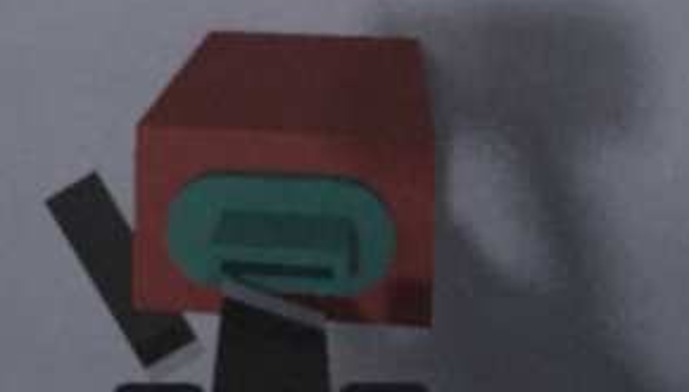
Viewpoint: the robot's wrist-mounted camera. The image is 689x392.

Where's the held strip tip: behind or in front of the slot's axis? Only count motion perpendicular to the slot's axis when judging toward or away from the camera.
Behind
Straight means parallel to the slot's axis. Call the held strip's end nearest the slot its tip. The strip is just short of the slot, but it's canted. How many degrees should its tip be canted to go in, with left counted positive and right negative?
-6.4°
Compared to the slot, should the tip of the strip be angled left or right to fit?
Right.
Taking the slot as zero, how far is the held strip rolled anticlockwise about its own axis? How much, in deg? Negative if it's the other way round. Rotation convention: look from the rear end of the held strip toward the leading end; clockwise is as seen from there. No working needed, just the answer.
-19.2
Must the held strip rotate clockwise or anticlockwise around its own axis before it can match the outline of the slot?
Anticlockwise
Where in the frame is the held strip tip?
[274, 299]
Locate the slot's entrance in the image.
[276, 271]
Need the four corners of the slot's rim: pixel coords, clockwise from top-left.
[221, 261], [332, 268], [332, 280], [221, 274]
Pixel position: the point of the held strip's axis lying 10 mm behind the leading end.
[273, 341]
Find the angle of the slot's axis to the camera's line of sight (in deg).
28.2
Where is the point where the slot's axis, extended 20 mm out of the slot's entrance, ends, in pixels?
[257, 354]
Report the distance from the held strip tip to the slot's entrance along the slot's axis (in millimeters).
2.9
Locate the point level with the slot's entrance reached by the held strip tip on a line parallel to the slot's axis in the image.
[276, 288]
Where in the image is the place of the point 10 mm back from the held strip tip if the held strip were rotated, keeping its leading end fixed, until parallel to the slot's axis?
[265, 340]
